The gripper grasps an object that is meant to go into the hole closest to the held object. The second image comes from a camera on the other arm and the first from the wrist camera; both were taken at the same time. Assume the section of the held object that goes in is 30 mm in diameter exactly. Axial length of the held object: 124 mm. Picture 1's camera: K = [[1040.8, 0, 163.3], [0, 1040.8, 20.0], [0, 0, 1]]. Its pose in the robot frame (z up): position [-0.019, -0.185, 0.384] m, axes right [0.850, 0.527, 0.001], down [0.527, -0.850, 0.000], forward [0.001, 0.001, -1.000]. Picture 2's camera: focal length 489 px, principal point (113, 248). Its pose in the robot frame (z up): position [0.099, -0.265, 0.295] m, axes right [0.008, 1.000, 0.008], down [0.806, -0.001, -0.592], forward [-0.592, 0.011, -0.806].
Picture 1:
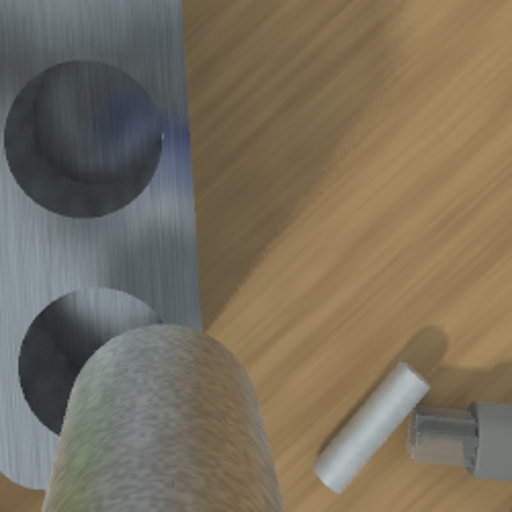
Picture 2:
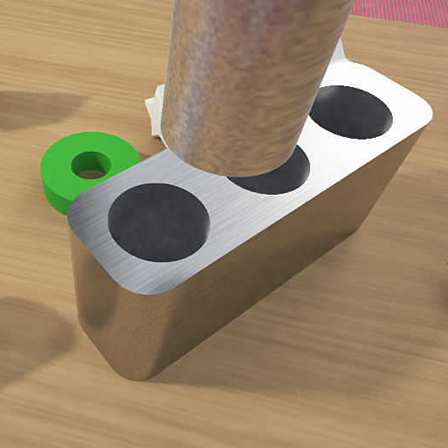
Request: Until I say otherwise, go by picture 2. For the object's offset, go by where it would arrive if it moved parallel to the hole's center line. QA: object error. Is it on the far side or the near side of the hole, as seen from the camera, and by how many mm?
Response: Near side, 5 mm
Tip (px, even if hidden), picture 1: (163, 416)
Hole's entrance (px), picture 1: (97, 366)
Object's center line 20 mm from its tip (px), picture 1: (163, 472)
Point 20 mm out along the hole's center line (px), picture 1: (90, 404)
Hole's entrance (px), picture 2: (158, 220)
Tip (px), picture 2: (226, 133)
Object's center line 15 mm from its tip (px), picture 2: (241, 75)
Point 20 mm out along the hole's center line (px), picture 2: (165, 172)
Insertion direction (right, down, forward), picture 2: [-0.01, 0.59, 0.81]
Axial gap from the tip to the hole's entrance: 40 mm
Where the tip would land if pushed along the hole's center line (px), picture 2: (199, 241)
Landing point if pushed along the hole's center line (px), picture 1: (163, 338)
